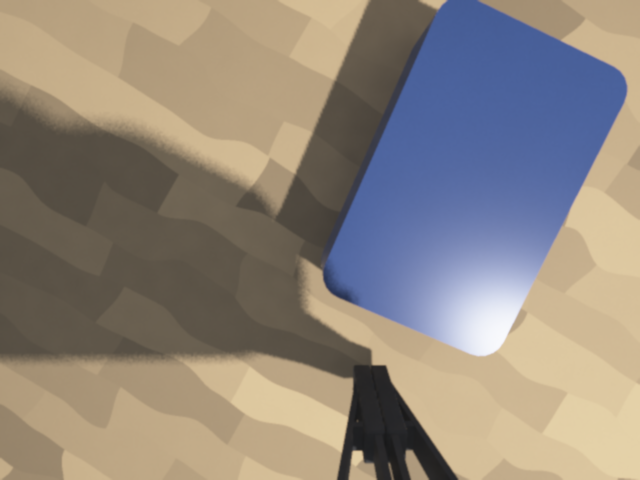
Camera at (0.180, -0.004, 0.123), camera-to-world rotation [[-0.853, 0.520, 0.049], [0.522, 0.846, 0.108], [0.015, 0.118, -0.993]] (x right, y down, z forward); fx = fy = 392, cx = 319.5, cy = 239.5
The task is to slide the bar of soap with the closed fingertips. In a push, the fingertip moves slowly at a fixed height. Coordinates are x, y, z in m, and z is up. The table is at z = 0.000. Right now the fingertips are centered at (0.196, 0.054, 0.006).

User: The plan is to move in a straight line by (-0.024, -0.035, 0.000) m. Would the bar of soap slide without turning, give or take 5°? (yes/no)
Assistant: no

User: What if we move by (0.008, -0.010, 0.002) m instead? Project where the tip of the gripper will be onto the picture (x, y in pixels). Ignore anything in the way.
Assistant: (330, 366)

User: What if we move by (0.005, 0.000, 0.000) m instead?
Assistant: (357, 384)

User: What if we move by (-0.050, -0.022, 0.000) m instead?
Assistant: (473, 234)
